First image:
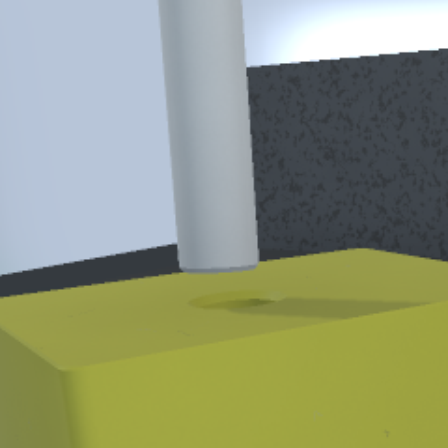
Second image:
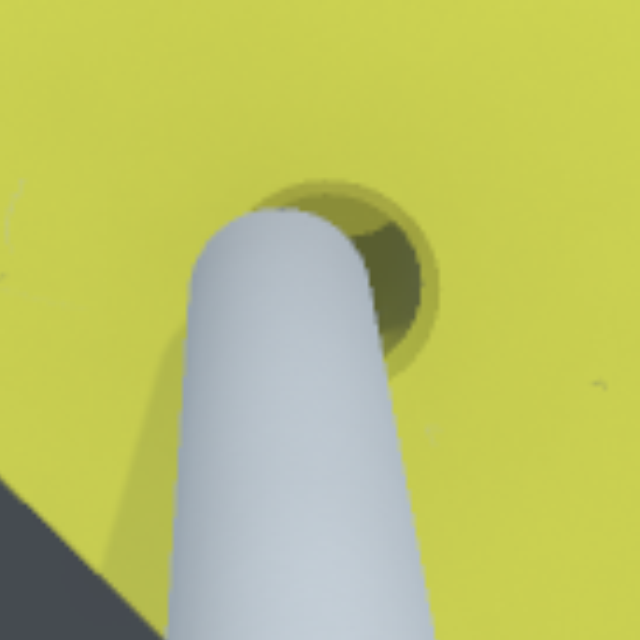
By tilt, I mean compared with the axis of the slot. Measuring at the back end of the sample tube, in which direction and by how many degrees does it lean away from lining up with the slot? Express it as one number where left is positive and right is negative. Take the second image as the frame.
-4°
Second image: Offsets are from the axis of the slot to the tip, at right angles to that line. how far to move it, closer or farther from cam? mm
farther, 1.0 mm
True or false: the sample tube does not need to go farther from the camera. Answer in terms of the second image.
False
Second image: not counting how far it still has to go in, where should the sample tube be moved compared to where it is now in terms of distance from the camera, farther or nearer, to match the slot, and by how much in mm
farther, 1.0 mm
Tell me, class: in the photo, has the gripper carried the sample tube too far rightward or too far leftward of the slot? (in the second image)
It has carried it too far leftward.
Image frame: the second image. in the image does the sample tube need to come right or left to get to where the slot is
right
